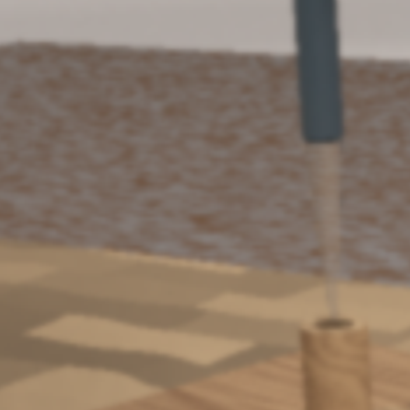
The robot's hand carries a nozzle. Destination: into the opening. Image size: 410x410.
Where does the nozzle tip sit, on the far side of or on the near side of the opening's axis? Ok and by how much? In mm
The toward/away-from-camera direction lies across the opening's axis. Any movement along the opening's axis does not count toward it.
Can't tell exactly from this view: probably between 9.0 mm to the near side and 3.0 mm to the far side. A closer look or another angle would help.
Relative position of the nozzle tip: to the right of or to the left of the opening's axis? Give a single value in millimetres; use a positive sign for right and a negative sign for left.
0.0
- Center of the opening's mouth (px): (333, 324)
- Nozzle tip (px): (333, 317)
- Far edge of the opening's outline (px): (333, 318)
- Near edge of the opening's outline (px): (334, 329)
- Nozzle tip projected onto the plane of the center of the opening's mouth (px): (333, 324)
